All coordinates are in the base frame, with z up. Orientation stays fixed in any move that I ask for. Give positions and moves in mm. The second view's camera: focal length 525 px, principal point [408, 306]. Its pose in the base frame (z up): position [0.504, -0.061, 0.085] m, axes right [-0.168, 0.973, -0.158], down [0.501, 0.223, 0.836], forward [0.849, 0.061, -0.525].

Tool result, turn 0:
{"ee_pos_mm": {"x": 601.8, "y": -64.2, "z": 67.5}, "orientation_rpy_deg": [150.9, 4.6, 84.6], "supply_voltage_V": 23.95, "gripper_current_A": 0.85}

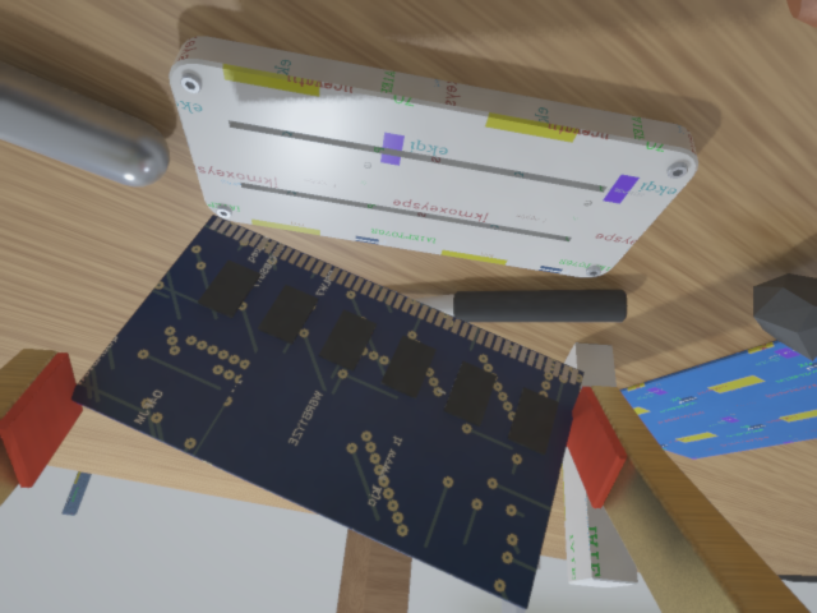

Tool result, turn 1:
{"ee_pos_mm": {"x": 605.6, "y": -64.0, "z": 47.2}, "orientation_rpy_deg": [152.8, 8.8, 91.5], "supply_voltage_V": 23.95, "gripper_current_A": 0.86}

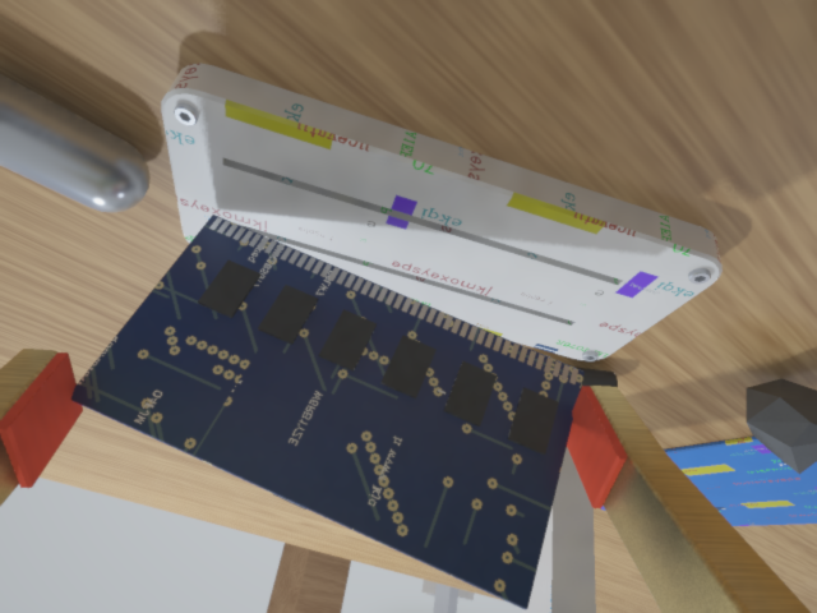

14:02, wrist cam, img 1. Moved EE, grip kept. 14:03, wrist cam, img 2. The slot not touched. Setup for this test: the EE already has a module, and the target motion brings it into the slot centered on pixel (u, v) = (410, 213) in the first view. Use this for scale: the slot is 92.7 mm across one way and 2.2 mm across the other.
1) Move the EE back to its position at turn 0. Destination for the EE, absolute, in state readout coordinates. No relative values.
{"x": 601.8, "y": -64.2, "z": 67.5}

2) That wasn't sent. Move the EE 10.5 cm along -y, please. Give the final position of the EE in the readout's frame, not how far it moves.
{"x": 605.6, "y": -169.0, "z": 47.2}
